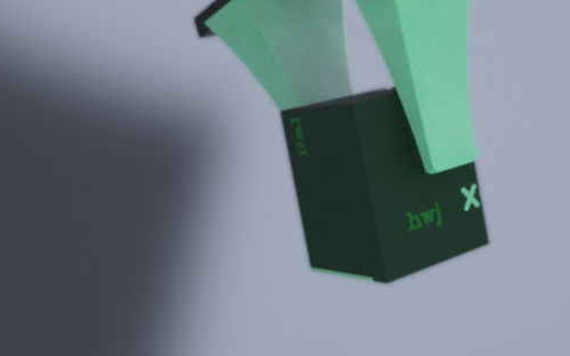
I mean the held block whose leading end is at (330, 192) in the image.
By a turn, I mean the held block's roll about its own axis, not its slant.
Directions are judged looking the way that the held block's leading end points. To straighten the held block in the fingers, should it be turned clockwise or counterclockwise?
clockwise
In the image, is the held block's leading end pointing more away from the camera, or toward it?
toward
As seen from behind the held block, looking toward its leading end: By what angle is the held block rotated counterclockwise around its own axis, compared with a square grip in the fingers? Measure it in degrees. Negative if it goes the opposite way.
11
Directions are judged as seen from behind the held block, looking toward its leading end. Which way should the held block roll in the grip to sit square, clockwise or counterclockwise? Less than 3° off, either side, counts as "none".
clockwise
